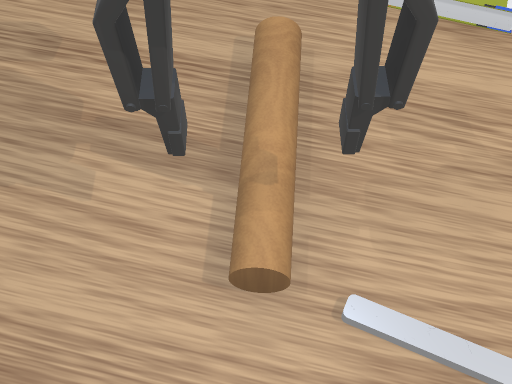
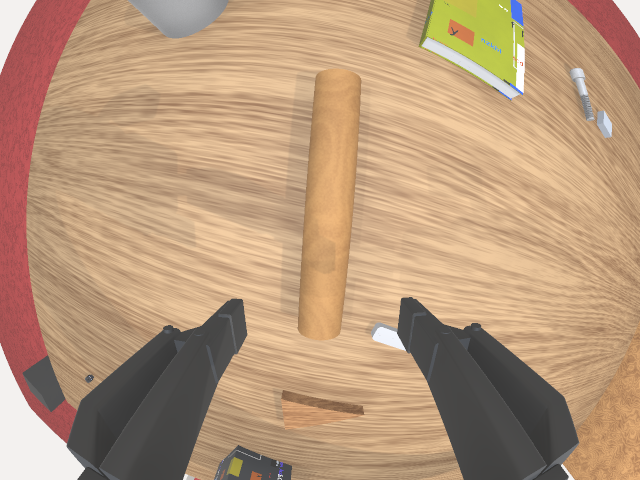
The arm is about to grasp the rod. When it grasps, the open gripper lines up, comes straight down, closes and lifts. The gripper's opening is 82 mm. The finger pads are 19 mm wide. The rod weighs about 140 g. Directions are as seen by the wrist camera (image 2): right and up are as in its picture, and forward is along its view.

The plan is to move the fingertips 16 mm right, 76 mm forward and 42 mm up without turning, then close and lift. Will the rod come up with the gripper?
Yes.
